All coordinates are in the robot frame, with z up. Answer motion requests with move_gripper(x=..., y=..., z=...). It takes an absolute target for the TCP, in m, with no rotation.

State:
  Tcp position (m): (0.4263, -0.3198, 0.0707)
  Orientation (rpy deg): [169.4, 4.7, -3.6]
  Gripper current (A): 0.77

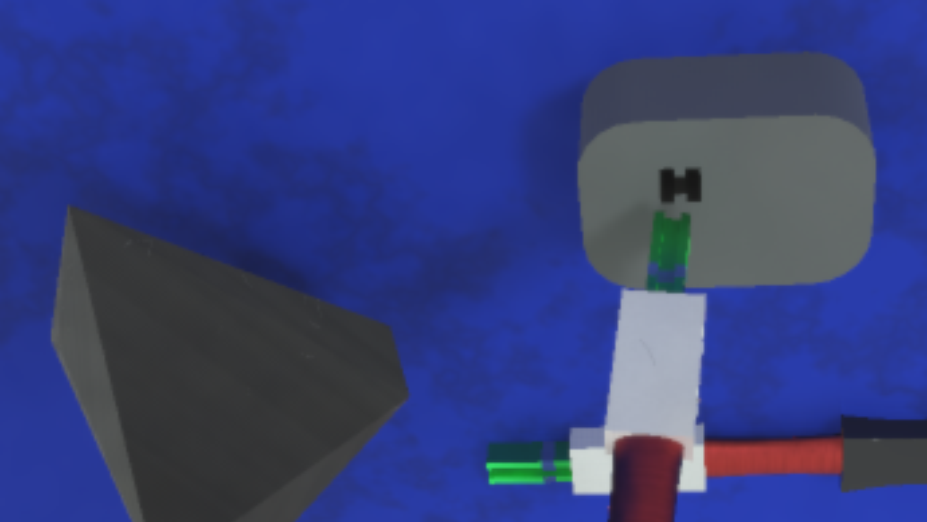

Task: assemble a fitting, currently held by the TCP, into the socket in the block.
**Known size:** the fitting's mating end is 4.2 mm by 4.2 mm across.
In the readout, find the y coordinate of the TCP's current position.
-0.3198
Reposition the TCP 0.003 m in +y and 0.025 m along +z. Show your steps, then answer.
Now at (0.4263, -0.3198, 0.0707)
Move by (0.0000, 0.0030, 0.0250)
x: 0.4263 + 0.0000 = 0.4263
y: -0.3198 + 0.0030 = -0.3168
z: 0.0707 + 0.0250 = 0.0957
Final answer: move_gripper(x=0.4263, y=-0.3168, z=0.0957)
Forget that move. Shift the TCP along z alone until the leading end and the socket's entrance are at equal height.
move_gripper(x=0.4263, y=-0.3198, z=0.0678)
